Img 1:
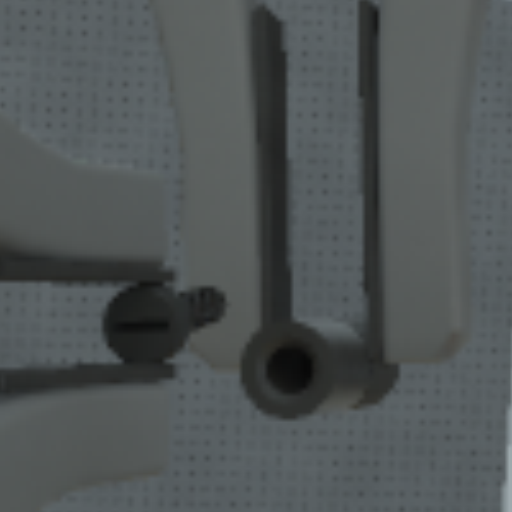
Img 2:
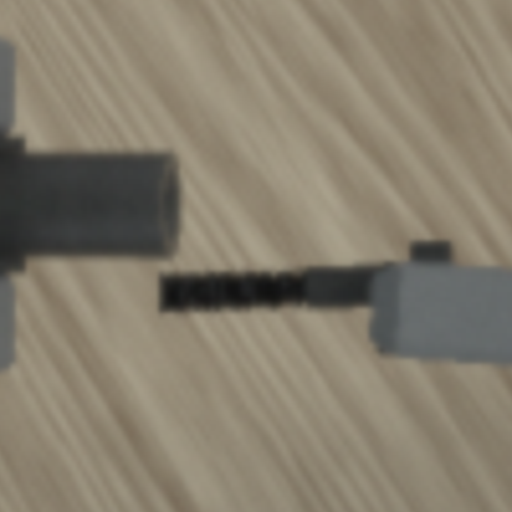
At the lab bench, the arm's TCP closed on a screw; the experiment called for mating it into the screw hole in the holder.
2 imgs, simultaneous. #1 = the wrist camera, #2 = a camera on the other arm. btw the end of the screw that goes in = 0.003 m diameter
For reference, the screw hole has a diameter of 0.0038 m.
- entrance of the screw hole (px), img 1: [287, 370]
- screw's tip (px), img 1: [208, 304]
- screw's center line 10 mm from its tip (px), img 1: [176, 315]
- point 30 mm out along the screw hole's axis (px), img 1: [169, 379]
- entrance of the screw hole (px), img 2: [171, 205]
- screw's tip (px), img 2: [160, 293]
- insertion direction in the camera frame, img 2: [-0.98, 0.00, 0.20]
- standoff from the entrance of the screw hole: 0.3 mm
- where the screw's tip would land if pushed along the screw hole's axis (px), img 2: [156, 293]
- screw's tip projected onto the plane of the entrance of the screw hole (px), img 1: [209, 304]
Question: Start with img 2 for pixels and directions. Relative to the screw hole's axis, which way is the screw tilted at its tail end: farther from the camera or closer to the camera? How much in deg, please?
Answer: 4.8° farther
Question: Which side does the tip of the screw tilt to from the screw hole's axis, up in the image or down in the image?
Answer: down
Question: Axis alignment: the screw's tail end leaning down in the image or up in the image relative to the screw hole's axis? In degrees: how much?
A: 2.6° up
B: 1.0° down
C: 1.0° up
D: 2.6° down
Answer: A
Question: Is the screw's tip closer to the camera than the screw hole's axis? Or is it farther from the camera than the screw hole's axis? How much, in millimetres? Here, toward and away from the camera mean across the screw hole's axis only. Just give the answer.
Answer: 5.2 mm closer
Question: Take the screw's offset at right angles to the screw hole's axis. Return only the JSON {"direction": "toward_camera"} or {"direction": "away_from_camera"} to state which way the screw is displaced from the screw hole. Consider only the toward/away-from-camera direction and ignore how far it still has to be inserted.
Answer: {"direction": "toward_camera"}
